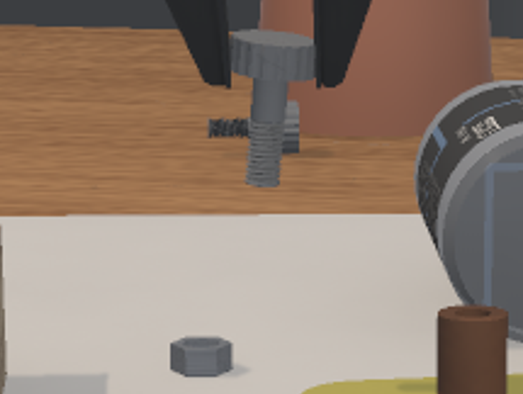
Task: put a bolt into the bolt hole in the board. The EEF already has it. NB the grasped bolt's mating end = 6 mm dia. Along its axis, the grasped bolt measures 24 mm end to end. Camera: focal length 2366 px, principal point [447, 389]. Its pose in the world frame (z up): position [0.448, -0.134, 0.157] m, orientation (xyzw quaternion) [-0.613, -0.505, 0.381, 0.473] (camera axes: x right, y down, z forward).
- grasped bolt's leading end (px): [261, 183]
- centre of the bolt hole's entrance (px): [472, 313]
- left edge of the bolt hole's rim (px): [454, 313]
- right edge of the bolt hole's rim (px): [491, 313]
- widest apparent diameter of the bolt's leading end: 35 px
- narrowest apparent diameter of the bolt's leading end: 8 px
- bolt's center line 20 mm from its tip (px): [272, 65]
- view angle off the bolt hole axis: 77°
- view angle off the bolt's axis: 76°
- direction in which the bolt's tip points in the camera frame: [-0.11, 0.94, 0.31]
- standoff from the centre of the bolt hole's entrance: 21.4 mm
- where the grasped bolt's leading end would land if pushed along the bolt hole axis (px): [262, 308]
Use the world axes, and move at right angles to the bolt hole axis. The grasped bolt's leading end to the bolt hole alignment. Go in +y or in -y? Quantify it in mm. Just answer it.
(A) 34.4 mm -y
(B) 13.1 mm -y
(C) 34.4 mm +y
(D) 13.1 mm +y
C
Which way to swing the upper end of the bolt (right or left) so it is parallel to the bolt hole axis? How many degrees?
left, 6°
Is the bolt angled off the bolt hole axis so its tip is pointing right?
no
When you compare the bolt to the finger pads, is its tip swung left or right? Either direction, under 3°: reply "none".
left
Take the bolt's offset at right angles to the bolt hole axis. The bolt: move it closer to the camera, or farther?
Closer
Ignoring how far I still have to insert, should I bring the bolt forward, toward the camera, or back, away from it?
I should bring it forward.
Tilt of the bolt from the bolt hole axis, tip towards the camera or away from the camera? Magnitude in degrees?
away, 3°
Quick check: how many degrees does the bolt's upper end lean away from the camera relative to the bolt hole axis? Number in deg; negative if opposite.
-3
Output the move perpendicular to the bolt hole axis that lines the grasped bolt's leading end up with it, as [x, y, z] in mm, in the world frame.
[8.7, 34.4, 0.0]
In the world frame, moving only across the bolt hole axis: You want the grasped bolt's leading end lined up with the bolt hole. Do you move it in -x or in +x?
+x
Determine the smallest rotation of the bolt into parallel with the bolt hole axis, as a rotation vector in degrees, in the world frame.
[5, -4, 0]
